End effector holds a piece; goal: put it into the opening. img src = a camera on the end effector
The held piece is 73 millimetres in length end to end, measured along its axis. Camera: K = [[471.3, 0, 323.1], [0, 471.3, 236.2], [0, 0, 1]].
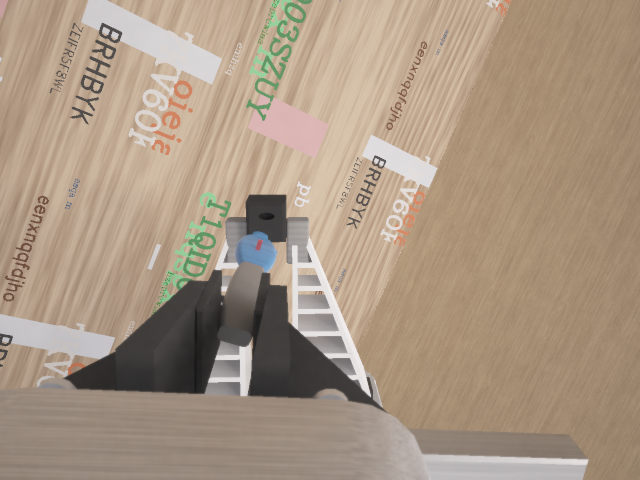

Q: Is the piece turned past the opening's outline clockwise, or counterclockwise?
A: clockwise
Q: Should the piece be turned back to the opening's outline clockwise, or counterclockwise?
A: counterclockwise
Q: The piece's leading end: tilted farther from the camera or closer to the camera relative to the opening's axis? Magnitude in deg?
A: Closer, 1°
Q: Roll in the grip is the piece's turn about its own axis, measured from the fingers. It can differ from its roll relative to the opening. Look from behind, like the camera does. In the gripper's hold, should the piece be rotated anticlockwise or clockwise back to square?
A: It should be rotated anticlockwise by 15 degrees.
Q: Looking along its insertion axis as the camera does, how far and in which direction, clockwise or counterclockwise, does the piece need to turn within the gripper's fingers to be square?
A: It needs to turn 15° counterclockwise in the fingers.
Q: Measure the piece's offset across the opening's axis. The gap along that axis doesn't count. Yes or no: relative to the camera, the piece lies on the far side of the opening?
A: Yes
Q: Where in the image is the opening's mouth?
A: x=266, y=216
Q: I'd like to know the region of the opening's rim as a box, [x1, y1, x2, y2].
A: [258, 212, 274, 220]
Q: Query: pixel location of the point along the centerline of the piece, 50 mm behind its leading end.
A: x=245, y=292
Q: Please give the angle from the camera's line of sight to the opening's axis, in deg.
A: 15°
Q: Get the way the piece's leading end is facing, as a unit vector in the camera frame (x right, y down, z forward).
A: [-0.05, -0.30, 0.95]
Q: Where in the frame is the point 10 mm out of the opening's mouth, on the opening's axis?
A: x=264, y=223
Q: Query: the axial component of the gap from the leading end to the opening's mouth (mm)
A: 19.6 mm
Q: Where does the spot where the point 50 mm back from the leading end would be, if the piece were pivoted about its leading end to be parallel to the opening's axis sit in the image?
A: x=245, y=290
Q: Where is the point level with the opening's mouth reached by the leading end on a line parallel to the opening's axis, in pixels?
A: x=264, y=220
